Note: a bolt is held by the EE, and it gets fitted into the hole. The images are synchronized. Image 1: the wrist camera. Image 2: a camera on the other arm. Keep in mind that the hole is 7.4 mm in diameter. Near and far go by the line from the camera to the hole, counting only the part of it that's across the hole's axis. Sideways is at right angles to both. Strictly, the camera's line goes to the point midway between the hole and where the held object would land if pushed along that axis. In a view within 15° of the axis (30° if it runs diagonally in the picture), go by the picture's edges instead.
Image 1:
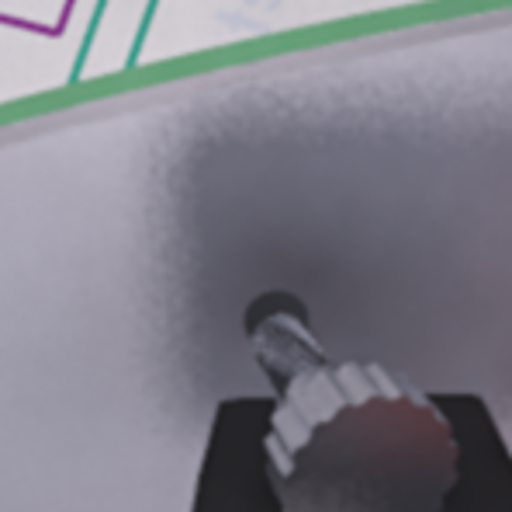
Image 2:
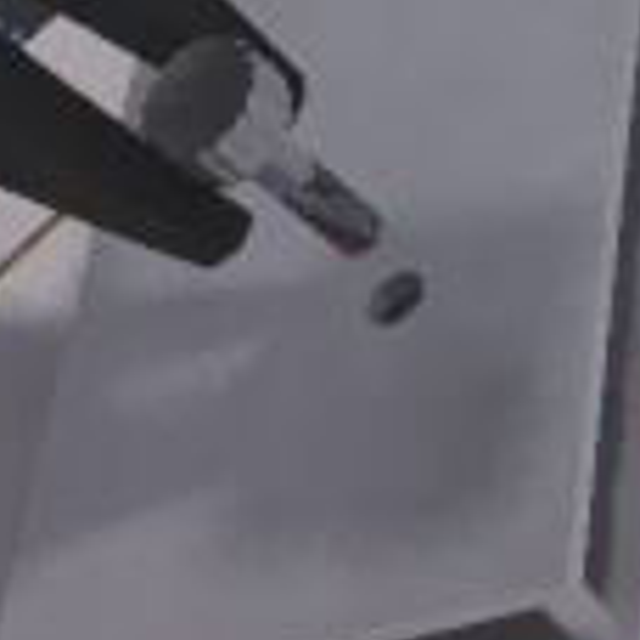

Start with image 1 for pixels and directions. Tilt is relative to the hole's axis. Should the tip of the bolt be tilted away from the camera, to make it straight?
Yes

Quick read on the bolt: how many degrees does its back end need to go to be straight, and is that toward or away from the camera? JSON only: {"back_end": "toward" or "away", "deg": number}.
{"back_end": "toward", "deg": 2}

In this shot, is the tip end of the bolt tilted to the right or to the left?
It's tilted to the left.

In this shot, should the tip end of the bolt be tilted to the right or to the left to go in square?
It should be tilted to the right.

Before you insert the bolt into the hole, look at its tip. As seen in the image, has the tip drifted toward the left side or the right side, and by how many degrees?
The left side, 11 degrees

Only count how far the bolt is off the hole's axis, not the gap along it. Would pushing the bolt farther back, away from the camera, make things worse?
No

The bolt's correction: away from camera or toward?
Away from the camera.

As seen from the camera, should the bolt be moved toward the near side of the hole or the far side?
far
